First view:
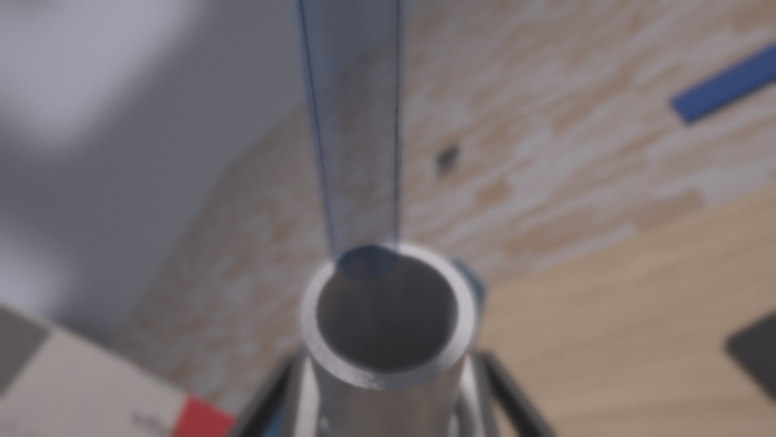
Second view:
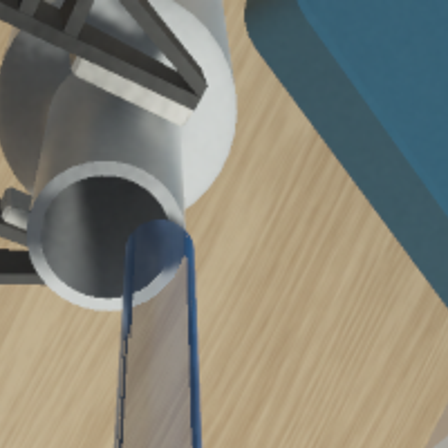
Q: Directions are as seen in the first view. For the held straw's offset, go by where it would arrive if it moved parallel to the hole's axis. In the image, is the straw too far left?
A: Yes
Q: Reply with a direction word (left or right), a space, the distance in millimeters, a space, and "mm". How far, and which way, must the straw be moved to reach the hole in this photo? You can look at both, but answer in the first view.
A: right 2.0 mm
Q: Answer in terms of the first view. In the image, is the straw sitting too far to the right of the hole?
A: No
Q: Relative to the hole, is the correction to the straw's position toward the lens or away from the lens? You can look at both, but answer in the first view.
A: Toward the lens
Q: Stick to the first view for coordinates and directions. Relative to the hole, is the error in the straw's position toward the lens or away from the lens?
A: Away from the lens
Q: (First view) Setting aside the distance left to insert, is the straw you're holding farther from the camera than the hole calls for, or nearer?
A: Farther
